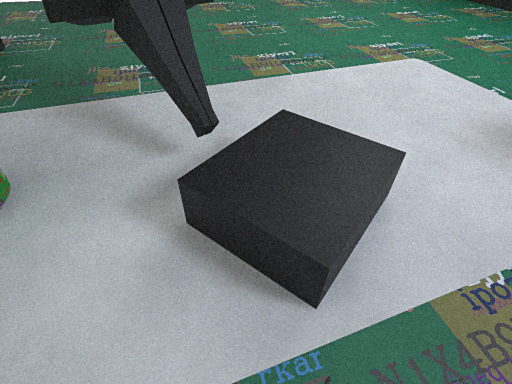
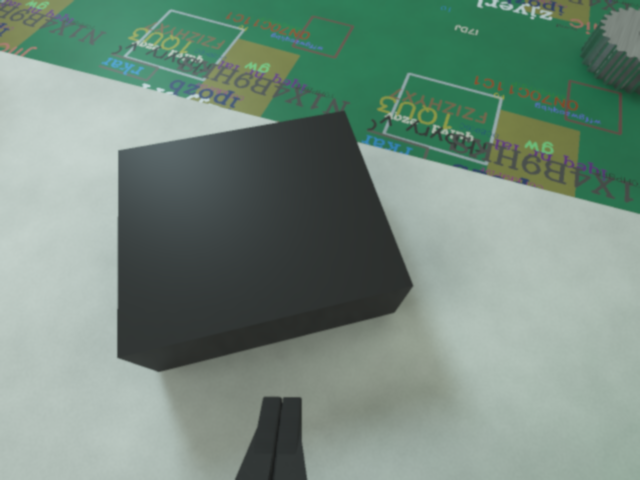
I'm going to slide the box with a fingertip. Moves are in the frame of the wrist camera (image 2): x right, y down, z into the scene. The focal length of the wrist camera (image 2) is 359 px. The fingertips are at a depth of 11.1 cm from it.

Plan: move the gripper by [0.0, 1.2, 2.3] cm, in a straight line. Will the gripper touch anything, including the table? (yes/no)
yes

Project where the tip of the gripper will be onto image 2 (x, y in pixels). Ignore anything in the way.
[288, 421]

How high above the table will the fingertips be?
0.1 cm
